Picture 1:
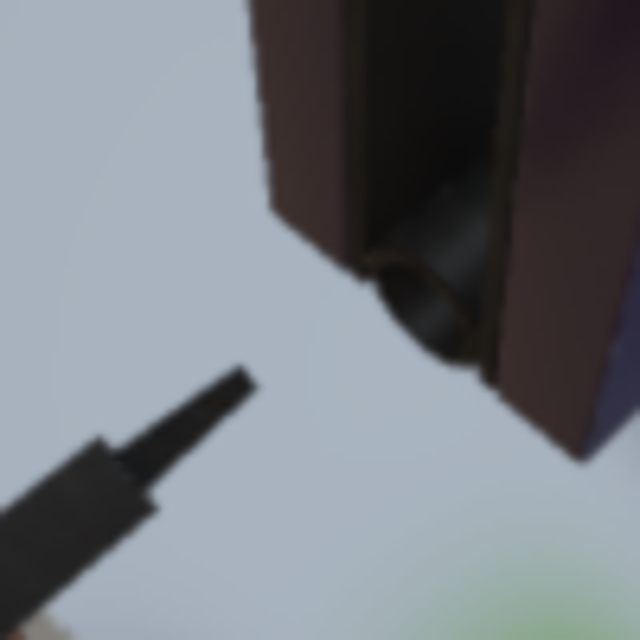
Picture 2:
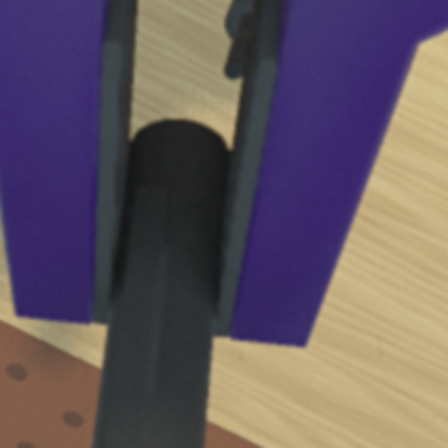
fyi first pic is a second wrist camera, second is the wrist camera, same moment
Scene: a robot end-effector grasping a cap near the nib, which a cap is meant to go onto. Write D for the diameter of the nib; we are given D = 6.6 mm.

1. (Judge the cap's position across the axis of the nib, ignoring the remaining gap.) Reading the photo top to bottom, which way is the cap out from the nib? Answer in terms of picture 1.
Toward the bottom

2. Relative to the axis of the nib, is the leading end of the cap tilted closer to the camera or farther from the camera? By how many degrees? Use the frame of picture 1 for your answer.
closer, 20 deg

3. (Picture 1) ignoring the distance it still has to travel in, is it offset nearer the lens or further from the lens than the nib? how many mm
further from the lens, 2 mm

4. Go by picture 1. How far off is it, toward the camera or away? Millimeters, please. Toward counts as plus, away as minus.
-2 mm

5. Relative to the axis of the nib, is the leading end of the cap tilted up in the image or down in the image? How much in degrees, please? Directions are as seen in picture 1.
down, 3 deg

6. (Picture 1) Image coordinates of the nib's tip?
x=250, y=375

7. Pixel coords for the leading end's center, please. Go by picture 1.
x=422, y=310

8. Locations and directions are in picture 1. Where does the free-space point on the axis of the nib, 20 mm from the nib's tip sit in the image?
x=507, y=172

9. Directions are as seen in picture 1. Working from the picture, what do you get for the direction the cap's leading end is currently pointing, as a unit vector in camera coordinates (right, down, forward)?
[-0.67, 0.62, -0.41]

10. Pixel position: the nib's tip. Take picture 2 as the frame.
x=232, y=71

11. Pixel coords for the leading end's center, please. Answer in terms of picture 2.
x=180, y=147

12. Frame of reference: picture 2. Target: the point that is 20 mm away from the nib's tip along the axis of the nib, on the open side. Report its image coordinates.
x=185, y=184

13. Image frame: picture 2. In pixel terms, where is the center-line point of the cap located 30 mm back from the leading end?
x=150, y=422

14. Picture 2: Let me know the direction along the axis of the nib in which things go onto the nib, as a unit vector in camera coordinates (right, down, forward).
[0.24, -0.64, 0.73]

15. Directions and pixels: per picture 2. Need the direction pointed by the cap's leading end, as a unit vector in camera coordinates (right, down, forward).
[0.09, -0.86, 0.51]

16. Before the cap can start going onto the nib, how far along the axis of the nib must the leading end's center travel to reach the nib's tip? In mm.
11 mm

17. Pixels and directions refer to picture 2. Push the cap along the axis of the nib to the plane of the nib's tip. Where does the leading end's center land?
x=205, y=89

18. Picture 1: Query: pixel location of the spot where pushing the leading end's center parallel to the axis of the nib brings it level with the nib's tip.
x=285, y=419

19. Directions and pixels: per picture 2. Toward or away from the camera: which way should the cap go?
Toward the camera

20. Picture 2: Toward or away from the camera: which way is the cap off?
Away from the camera
